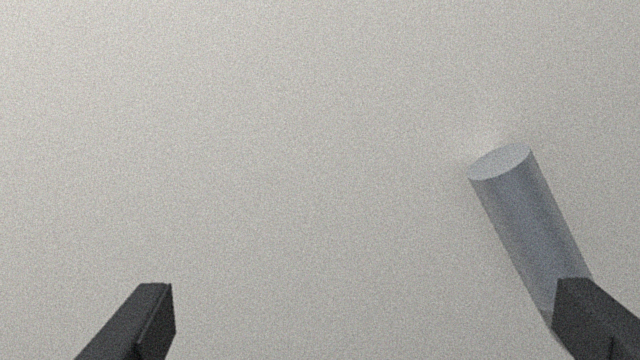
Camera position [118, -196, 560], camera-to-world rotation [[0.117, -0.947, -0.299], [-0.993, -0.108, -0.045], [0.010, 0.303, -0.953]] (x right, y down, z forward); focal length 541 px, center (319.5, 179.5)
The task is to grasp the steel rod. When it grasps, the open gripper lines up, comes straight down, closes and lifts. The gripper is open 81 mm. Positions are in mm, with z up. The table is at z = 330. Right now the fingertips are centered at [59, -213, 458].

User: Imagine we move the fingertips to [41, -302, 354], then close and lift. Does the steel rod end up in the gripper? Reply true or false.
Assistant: false
